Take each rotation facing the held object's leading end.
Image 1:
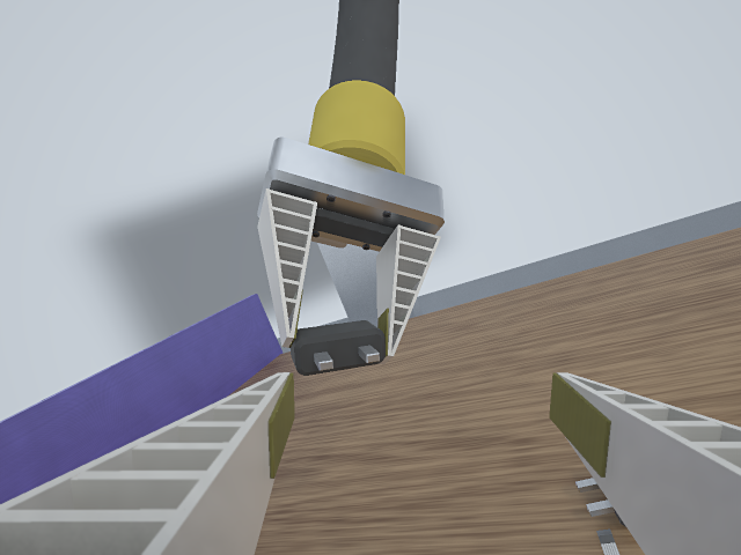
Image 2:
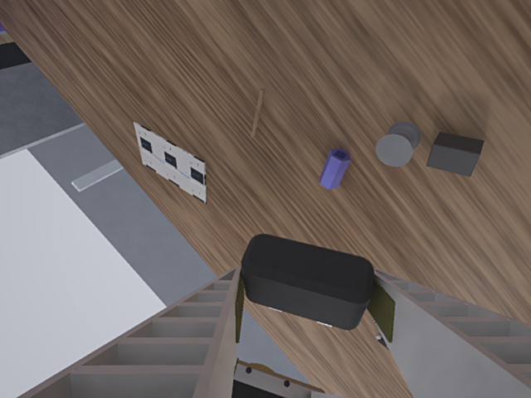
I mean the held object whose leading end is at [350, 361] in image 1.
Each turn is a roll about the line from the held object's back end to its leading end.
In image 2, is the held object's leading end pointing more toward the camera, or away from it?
away
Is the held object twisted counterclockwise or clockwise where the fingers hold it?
counterclockwise
